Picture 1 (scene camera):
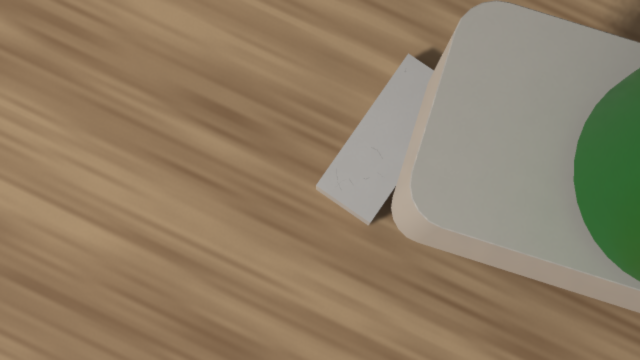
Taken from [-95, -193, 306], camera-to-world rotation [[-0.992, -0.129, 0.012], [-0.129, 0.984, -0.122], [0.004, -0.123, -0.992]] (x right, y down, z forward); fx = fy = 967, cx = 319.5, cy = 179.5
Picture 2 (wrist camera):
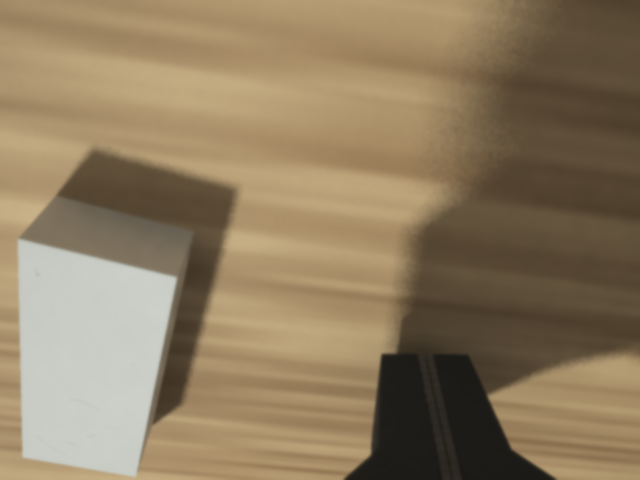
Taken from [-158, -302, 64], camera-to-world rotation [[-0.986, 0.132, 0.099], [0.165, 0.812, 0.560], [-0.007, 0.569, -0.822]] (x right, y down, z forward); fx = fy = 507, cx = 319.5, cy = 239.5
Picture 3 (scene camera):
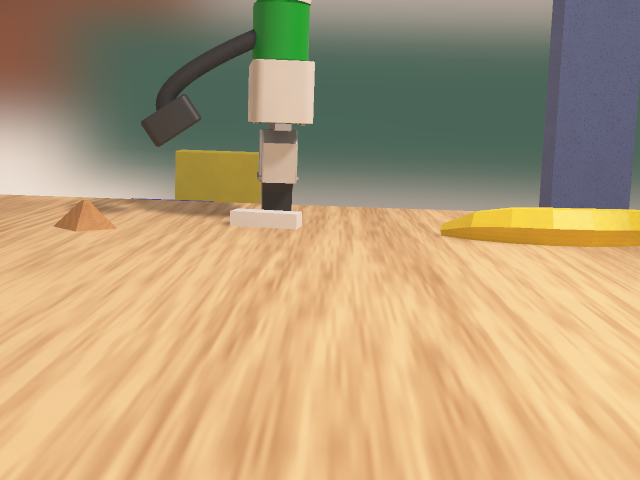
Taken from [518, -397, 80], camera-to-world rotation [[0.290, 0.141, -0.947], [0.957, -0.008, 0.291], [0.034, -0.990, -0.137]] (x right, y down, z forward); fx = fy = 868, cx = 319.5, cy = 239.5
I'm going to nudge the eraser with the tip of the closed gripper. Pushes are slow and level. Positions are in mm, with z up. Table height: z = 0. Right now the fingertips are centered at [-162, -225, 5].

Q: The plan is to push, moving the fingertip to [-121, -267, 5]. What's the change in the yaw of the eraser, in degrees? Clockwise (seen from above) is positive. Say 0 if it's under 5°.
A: -42

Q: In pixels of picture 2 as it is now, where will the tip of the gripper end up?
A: [105, 239]

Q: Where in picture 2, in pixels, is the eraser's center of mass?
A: [100, 354]

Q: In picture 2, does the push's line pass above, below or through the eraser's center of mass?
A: Above it
